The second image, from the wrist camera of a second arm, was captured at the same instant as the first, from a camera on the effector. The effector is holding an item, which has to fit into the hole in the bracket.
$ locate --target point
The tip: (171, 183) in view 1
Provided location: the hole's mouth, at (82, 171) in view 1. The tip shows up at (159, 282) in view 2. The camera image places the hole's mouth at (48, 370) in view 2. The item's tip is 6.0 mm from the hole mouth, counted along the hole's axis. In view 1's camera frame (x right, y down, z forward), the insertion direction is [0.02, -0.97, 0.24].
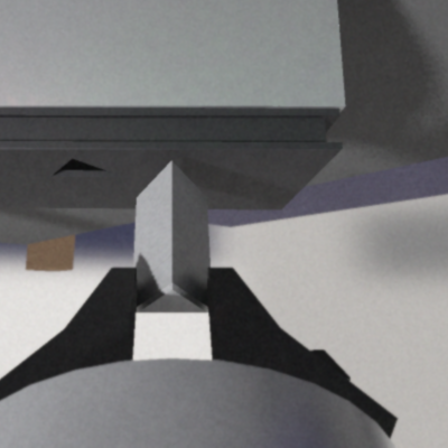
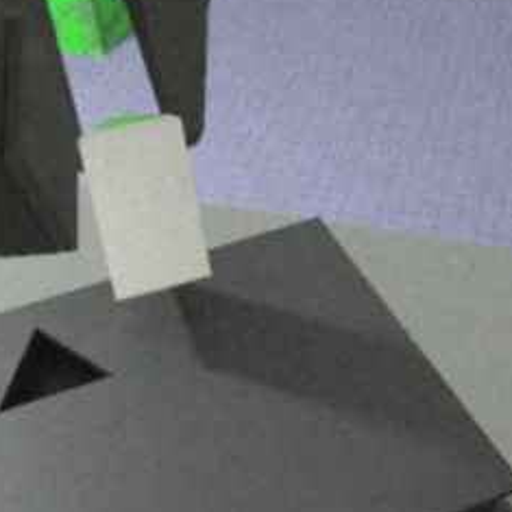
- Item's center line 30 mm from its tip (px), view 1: (172, 280)
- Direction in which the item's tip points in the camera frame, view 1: [0.00, -0.82, 0.58]
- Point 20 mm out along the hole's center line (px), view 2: (25, 302)
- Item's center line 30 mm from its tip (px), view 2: (130, 151)
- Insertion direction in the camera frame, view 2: [0.05, 0.74, 0.67]
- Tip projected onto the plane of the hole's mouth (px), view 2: (163, 301)
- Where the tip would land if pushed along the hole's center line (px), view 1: (172, 163)

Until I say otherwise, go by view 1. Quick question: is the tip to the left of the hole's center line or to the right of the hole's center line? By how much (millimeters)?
Right, 26.8 mm

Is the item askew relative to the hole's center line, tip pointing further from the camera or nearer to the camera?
Further

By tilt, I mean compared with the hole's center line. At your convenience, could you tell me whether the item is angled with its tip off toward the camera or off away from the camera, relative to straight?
Away

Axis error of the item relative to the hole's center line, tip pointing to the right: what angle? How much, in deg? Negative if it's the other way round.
+1

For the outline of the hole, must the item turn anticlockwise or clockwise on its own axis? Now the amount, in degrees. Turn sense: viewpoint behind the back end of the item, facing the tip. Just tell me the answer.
Anticlockwise, 2 degrees

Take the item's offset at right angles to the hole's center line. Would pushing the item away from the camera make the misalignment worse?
No

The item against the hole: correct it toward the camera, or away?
away
